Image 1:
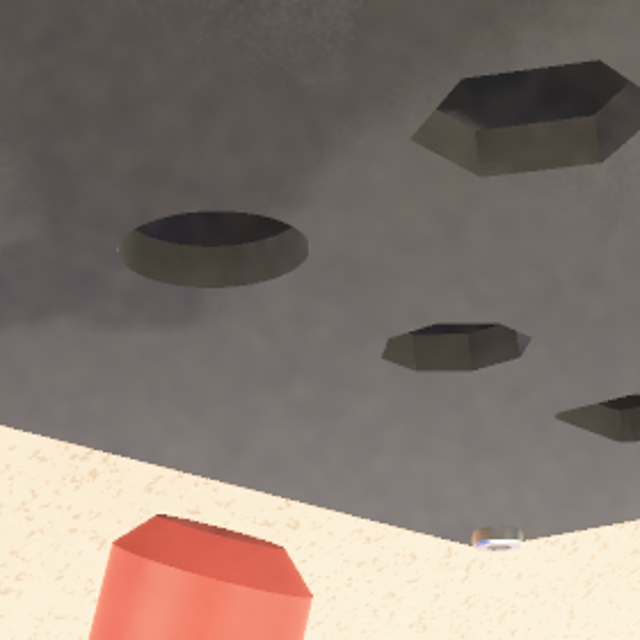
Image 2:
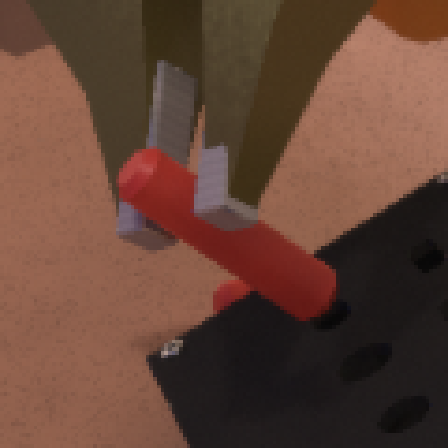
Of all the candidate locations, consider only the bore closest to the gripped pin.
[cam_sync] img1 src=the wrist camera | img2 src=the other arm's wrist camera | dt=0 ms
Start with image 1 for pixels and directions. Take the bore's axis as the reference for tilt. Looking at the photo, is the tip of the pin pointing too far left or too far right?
It's pointing too far right.
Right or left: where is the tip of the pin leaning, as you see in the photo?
right
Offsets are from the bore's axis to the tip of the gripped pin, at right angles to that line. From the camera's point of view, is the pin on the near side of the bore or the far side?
The far side.
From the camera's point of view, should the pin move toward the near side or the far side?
Toward the near side.
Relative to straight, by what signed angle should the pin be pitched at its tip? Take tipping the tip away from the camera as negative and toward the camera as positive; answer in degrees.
-16°
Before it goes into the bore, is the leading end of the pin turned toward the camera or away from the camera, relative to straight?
toward
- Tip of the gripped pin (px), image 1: (220, 531)
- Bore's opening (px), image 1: (213, 251)
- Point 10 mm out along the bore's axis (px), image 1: (217, 447)
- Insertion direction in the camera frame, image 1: [0.00, -0.87, 0.50]
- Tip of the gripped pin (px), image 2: (323, 300)
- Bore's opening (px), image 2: (365, 362)
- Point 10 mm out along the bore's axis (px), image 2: (336, 314)
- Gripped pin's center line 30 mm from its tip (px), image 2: (178, 200)
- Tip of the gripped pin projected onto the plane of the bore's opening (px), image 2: (363, 365)
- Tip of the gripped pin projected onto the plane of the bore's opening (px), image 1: (215, 257)
